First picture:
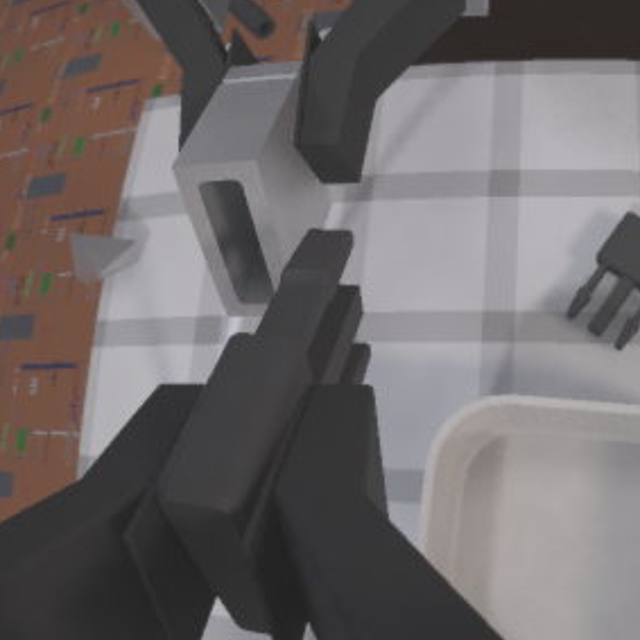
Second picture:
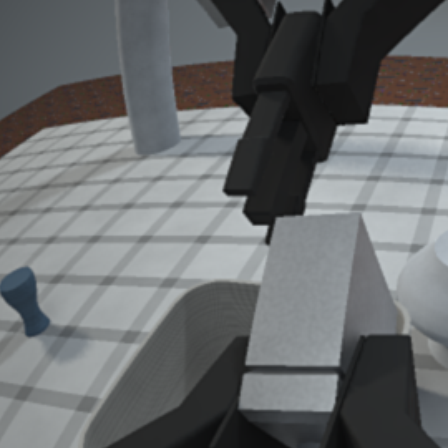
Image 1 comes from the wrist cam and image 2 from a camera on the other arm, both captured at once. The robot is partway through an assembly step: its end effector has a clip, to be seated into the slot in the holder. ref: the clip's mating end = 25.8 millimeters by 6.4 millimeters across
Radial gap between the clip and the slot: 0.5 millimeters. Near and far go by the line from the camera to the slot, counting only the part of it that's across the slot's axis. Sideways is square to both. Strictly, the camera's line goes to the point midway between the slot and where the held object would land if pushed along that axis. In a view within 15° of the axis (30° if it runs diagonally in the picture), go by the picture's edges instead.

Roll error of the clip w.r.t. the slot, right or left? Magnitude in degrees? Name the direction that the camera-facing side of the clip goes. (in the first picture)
0°
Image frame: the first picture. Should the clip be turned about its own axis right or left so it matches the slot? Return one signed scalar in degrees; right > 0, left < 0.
0
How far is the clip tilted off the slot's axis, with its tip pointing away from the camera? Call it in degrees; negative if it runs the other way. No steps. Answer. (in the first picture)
3
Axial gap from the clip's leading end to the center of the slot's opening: 12 mm
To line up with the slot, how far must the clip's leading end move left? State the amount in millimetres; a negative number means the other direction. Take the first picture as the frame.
17
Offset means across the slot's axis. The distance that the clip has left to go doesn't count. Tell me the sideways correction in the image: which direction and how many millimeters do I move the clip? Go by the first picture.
Left, 17 mm
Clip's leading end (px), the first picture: (341, 295)
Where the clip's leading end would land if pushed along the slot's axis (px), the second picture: (247, 272)
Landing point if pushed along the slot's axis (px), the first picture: (354, 241)
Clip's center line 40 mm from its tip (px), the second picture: (311, 72)
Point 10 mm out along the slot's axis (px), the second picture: (351, 224)
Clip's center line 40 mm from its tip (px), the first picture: (249, 531)
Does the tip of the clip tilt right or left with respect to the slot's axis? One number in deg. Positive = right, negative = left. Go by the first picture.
7
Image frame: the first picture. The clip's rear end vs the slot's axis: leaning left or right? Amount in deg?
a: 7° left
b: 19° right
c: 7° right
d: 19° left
a
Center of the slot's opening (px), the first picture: (239, 246)
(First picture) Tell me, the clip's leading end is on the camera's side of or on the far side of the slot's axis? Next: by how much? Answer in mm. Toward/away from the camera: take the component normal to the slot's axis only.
Camera's side, 8 mm
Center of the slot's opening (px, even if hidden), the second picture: (343, 270)
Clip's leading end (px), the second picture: (260, 220)
